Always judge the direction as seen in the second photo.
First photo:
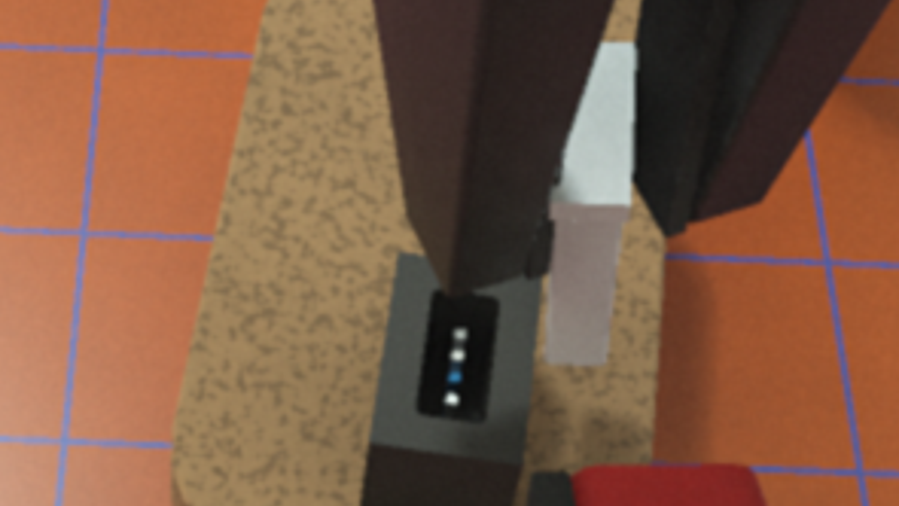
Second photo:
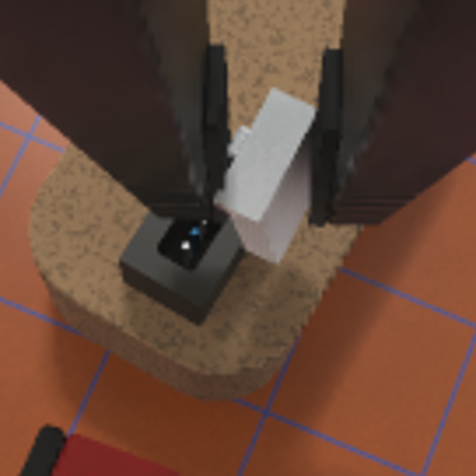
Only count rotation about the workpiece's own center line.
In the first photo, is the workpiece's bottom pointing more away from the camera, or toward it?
Away
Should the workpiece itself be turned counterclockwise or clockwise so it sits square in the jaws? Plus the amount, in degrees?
Counterclockwise, 25.3°
